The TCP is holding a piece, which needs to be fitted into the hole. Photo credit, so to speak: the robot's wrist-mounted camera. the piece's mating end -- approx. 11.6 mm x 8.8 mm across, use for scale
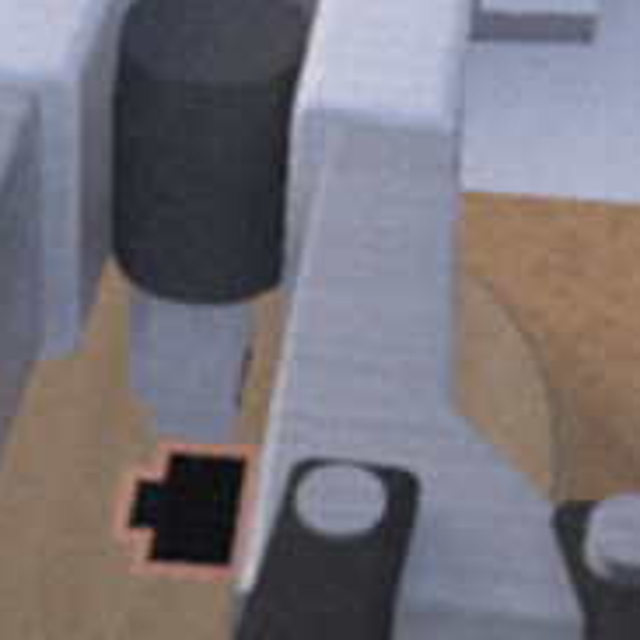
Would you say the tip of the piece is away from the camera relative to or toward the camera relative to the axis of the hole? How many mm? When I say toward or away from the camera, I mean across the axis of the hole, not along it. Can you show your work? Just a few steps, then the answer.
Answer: Tip at (202, 388), hole at (199, 508)
Gap along the axis ≈ 15.0 mm
Pushed straight in, it lands at (198, 517)
Its miss has a component of 9.6 px toward the camera
Scale that way ≈ 9.35 px/mm
Offset = 9.6 / 9.35 = 1.0 mm
So: 1.0 mm toward

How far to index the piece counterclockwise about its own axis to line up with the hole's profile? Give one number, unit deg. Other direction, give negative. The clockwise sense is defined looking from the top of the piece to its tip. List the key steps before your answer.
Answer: Across its tip, its midline runs from (149, 382) to (256, 394)
Matched to the hole, that would run from (148, 384) to (257, 392)
So it's rolled about 3° clockwise
So: 3
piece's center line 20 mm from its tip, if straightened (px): (209, 196)
